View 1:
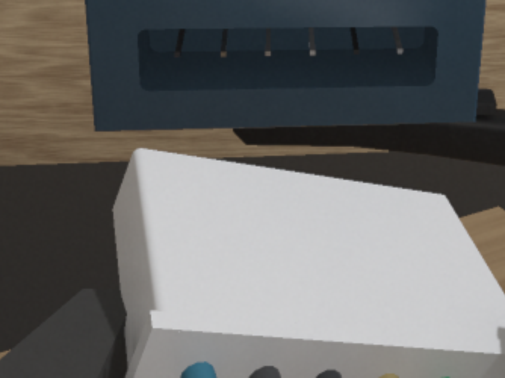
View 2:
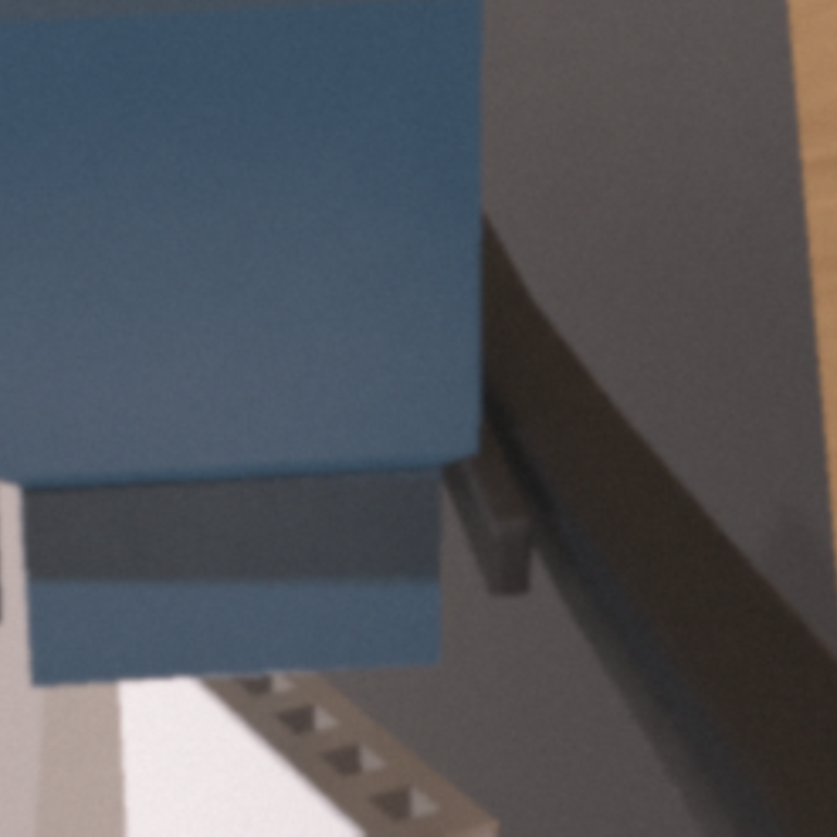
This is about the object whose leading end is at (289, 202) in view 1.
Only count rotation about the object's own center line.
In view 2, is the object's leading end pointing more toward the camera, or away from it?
Toward
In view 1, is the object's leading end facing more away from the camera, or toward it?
Away
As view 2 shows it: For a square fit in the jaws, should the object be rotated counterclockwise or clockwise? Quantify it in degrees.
Clockwise, 19 degrees
